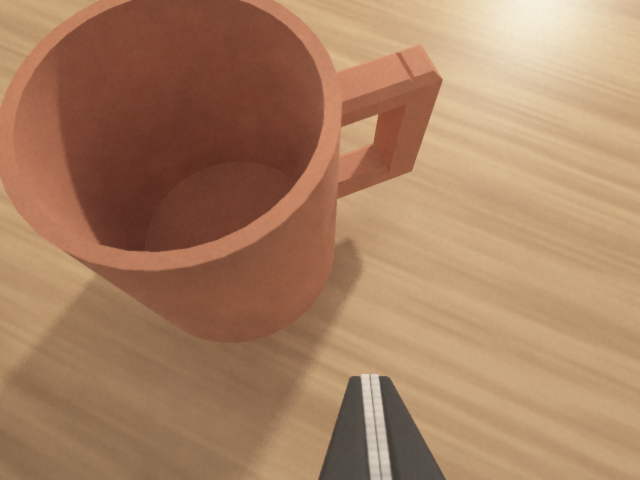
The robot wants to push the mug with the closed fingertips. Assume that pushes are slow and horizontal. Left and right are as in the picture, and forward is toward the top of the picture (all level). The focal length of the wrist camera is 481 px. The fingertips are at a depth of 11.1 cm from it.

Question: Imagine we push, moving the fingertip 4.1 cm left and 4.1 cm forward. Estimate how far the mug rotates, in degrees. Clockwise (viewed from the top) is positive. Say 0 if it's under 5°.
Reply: 22

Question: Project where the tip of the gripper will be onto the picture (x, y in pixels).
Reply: (206, 226)

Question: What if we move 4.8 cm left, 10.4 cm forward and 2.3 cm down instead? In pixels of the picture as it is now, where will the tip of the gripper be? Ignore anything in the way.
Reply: (217, 87)

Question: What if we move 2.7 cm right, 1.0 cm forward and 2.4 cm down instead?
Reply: (454, 358)

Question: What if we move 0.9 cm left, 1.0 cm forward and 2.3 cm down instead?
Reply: (327, 357)

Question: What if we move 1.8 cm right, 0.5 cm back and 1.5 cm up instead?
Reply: (469, 412)

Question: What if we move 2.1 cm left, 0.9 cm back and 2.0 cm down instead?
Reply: (284, 432)
